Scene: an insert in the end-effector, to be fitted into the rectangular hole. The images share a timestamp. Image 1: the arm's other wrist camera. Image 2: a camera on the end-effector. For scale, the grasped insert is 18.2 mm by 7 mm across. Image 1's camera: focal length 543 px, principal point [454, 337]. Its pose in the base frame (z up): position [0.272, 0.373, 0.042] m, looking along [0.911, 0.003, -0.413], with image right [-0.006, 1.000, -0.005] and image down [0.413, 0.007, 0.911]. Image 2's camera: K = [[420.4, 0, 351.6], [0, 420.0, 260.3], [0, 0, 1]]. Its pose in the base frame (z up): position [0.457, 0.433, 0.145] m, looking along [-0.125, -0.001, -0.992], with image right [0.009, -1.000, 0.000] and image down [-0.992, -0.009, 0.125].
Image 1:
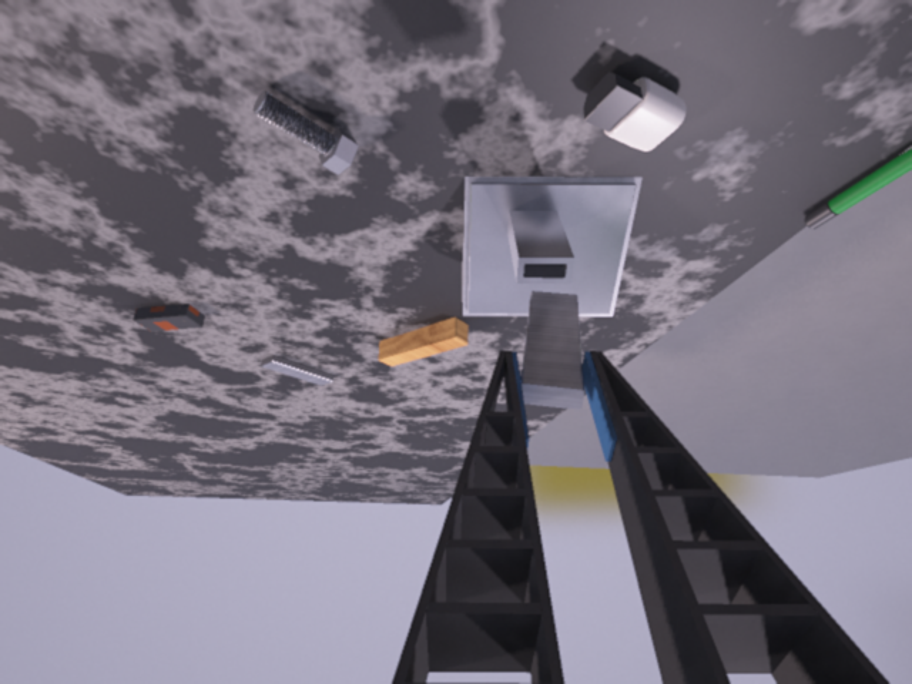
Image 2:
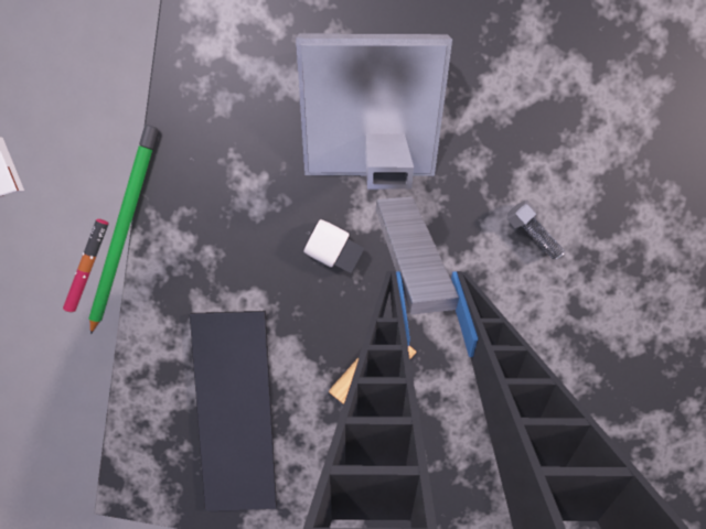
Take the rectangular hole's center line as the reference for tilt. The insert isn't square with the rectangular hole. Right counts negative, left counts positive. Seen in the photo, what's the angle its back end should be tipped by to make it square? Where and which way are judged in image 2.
7.8°
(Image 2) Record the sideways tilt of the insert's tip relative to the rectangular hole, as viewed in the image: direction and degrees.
Left, 7.8°
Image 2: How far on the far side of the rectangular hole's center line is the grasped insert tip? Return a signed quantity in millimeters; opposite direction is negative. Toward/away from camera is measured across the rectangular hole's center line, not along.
+1.2
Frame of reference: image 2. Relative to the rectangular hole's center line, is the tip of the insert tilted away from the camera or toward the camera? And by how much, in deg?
Toward, 8.7°
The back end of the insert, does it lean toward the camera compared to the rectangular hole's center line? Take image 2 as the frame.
No
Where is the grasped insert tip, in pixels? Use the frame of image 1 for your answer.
[553, 300]
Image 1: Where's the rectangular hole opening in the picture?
[545, 270]
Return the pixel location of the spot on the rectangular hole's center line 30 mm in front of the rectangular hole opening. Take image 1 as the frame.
[555, 309]
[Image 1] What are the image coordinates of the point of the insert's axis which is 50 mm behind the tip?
[551, 369]
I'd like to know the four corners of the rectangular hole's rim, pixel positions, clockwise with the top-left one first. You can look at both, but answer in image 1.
[524, 263], [567, 263], [565, 278], [522, 278]
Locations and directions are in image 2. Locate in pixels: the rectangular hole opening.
[390, 178]
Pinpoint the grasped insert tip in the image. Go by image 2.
[394, 204]
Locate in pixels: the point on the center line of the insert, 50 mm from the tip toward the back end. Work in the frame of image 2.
[423, 277]
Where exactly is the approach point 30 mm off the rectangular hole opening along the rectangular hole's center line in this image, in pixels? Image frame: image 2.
[394, 206]
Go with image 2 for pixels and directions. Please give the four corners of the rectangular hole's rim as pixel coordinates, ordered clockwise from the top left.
[372, 171], [408, 172], [407, 184], [372, 184]
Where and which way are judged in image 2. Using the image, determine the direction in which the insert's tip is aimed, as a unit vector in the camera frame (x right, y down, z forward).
[-0.16, -0.68, 0.72]
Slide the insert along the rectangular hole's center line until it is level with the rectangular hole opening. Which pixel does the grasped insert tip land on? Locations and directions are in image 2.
[390, 180]
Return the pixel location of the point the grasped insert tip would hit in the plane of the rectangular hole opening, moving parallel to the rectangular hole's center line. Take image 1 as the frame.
[544, 268]
